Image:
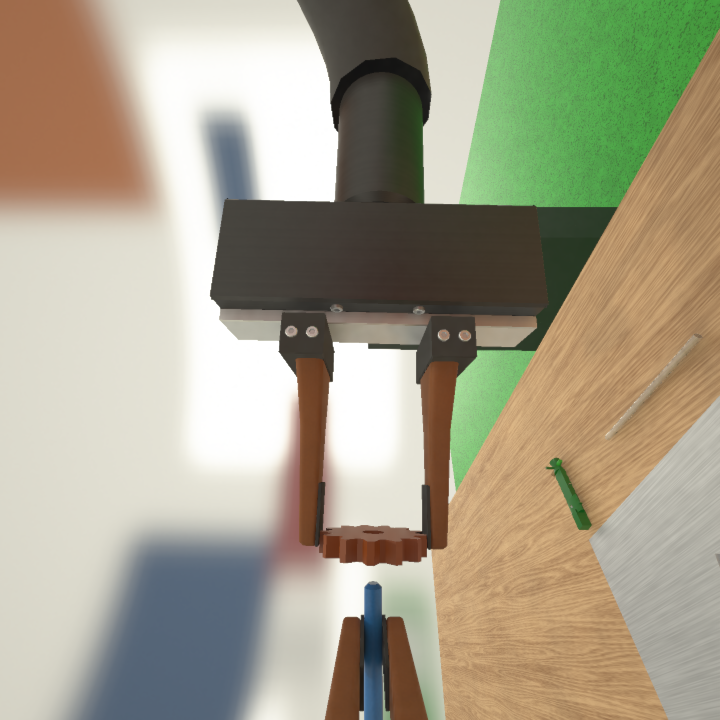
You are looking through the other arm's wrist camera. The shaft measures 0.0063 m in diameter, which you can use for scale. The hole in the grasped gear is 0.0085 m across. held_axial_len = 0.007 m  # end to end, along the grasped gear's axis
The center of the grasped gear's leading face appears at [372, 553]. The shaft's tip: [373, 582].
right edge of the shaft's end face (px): [378, 582]
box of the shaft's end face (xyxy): [367, 581, 378, 584]
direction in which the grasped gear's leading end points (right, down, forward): [-0.03, 0.96, -0.27]
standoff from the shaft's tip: 8 mm
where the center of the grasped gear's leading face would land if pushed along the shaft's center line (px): [372, 577]
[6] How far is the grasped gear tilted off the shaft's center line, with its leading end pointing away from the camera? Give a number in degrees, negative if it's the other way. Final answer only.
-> -2
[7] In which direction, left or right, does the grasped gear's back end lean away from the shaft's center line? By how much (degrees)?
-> 1 degree right
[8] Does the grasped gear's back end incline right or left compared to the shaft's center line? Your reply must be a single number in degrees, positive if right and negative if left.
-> 1
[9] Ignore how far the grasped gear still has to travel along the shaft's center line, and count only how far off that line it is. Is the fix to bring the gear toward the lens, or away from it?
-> Toward the lens, 6 mm.
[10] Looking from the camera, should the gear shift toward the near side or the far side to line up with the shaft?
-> Near side
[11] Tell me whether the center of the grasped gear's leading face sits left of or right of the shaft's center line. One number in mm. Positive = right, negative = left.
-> 0
